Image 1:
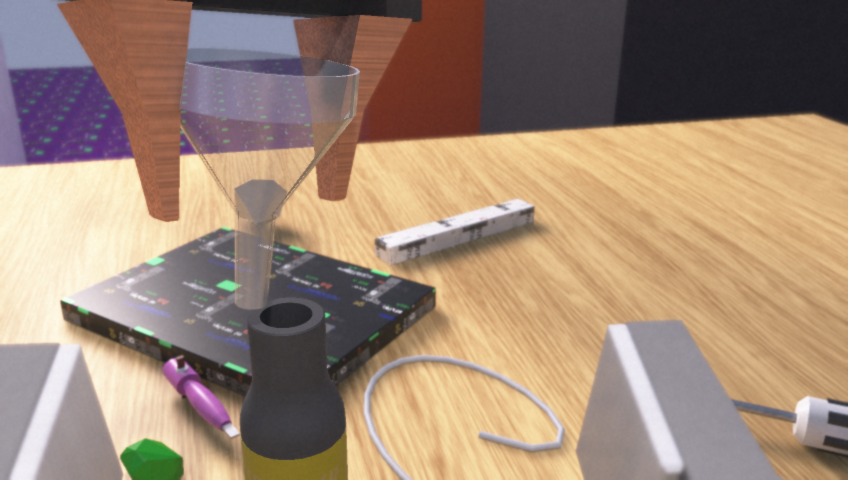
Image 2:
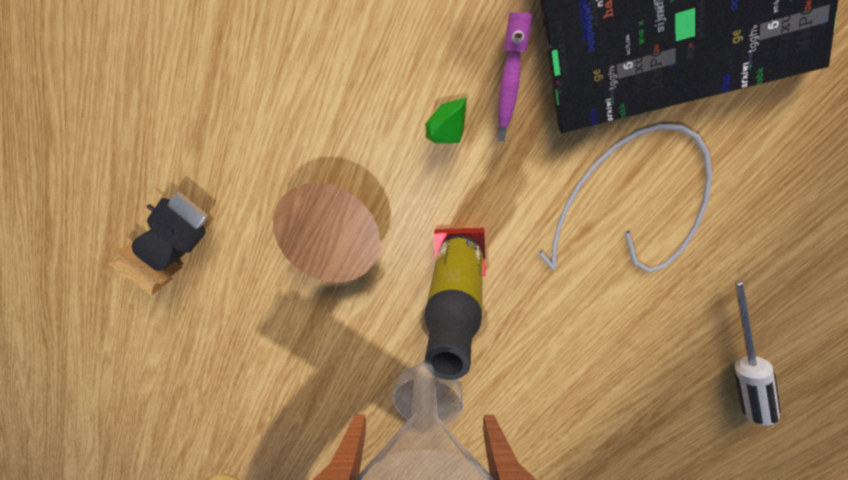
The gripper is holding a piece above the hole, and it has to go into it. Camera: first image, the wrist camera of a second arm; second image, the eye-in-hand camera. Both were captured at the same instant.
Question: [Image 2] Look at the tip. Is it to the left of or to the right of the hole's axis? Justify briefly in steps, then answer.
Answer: Tip at (424, 369), hole at (447, 363)
Gap along the axis ≈ 6.3 mm
Pushed straight in, it lands at (426, 359)
Its miss has a component of 21.3 px to the left
Scale that way ≈ 2.26 px/mm
Offset = 21.3 / 2.26 = 9.4 mm
Answer: Left

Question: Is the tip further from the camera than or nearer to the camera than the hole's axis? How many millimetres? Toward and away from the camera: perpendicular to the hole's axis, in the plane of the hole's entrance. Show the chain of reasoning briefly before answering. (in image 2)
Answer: Image 2: tip at (424, 369), hole at (447, 363)
Image 1: tip at (251, 303), hole at (286, 315)
Let g be the gap along the axis, d the offset away from image 2's camera, and s the offset to the right in image 2
s ≈ -9.4 mm
In image 2 it looks 3.9 mm out along the axis: 0.71 g + 0.7 d + 0.03 s = 3.9
In image 1 it looks 3.8 mm out along the axis: 0.88 g - 0.43 d + 0.21 s = 3.8
Solving: g = 6.3 mm, d = -0.5 mm
Answer: Nearer, 0.5 mm

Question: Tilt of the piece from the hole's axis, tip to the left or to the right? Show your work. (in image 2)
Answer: Tip at (424, 369)
30 mm back along its center line: (424, 433)
If it were straight, that would be at (412, 432)
The difference has a component of 11.6 px to the right
At about 2.77 px/mm, that's 11.6 / 2.77 = 4.2 mm
Its tail end leans asin(4.2 / 30) = 8° that way, so its tip points to the left
Answer: Left

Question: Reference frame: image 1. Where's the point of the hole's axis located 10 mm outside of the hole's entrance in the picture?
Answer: (284, 281)

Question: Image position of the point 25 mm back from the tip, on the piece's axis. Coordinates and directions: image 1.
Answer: (255, 210)

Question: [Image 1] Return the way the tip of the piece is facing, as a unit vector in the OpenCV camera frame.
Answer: [-0.11, 0.94, 0.31]

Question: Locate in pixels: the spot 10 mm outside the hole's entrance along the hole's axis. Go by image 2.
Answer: (445, 381)

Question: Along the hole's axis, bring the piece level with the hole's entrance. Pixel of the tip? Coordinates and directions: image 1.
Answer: (252, 324)

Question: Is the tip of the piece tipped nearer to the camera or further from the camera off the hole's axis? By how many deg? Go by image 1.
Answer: Nearer, 4°

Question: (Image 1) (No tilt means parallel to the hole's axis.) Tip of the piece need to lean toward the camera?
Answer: No

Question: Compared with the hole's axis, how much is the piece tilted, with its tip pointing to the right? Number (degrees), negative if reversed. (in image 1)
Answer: -7

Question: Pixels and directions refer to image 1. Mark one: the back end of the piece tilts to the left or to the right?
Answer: right
